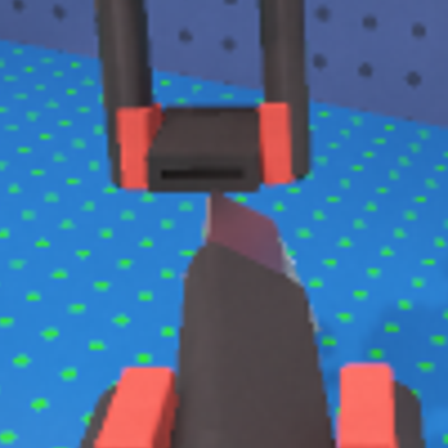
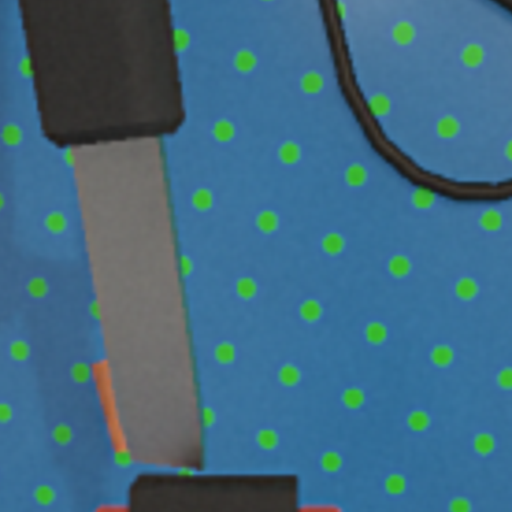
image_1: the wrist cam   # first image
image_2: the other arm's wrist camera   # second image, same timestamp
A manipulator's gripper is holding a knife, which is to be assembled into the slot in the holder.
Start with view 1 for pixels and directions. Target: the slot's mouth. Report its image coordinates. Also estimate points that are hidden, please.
[202, 173]
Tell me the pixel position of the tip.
[242, 205]
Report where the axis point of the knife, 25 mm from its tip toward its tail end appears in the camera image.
[244, 238]
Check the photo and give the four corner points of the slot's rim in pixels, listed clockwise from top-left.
[160, 169], [243, 168], [243, 178], [161, 179]
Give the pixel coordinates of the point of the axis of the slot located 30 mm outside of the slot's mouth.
[184, 223]
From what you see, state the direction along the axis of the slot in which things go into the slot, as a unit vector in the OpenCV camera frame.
[0.00, -0.42, 0.91]
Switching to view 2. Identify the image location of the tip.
[167, 465]
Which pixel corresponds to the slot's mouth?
[215, 482]
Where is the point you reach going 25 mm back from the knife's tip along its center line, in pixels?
[143, 319]
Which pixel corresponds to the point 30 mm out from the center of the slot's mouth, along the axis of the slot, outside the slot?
[212, 293]
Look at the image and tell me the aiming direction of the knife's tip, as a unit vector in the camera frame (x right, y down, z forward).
[0.11, 0.95, 0.30]
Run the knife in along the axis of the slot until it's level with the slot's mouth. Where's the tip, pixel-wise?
[167, 468]
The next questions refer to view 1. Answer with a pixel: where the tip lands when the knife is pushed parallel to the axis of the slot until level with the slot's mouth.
[242, 204]
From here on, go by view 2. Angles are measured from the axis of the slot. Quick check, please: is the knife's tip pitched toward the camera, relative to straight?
No
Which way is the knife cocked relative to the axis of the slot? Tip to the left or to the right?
right
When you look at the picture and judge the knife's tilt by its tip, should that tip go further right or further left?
The tip should go further left.
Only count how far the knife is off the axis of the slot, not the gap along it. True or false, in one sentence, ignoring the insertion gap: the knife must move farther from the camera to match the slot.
False, it must not move farther from the camera.
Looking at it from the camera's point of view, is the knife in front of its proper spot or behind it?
behind
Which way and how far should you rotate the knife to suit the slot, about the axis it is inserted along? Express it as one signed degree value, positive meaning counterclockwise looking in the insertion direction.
+32°
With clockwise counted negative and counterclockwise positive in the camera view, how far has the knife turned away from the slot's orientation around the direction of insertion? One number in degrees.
-32°
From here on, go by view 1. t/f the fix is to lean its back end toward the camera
false
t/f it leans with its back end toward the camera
true
